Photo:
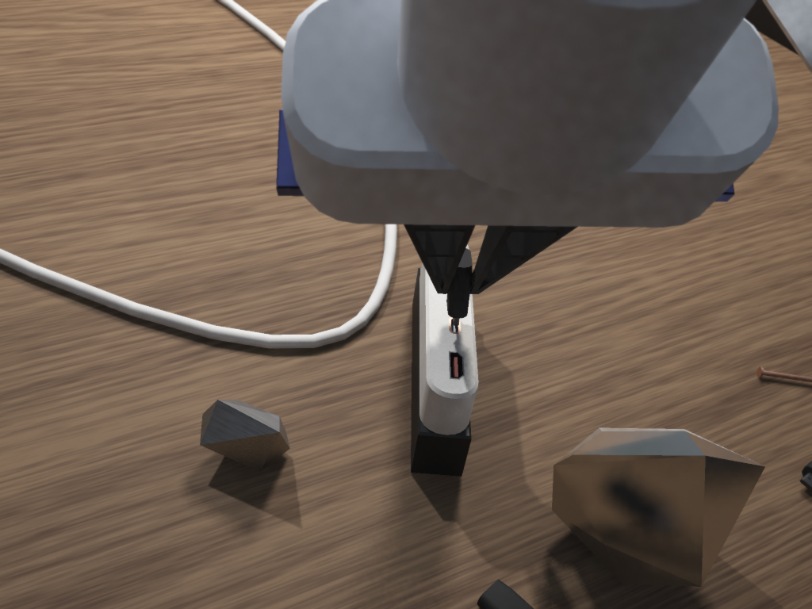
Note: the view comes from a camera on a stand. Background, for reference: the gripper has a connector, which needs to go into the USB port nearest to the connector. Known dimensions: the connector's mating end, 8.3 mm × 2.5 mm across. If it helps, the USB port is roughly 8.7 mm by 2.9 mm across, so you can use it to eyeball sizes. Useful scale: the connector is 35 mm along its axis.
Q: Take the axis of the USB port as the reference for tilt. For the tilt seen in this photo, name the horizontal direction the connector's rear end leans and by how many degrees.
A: Left, 4.2°
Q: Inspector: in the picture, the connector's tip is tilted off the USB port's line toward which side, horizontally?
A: Right
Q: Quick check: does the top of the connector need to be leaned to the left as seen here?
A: No.
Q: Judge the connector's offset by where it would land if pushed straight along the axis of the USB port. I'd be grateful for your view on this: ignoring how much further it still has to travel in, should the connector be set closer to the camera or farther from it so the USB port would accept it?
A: closer
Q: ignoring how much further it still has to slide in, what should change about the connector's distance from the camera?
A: make it closer
